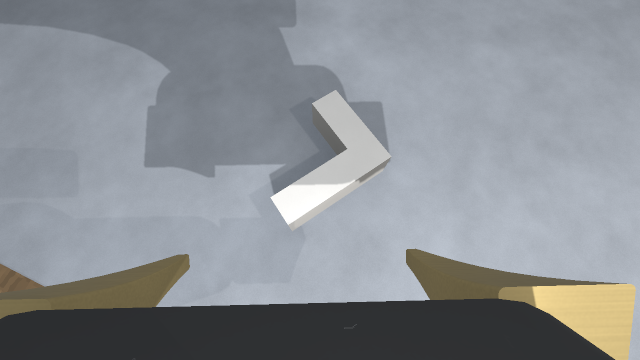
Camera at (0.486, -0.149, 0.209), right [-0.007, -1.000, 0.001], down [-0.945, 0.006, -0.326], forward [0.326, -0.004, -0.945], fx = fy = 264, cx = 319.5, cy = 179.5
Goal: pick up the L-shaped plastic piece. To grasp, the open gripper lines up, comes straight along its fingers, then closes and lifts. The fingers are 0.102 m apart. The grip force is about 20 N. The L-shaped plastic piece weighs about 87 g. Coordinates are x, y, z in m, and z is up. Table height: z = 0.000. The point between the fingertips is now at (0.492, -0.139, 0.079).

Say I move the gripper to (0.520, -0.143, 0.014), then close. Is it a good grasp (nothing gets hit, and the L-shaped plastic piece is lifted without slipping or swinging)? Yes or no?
No
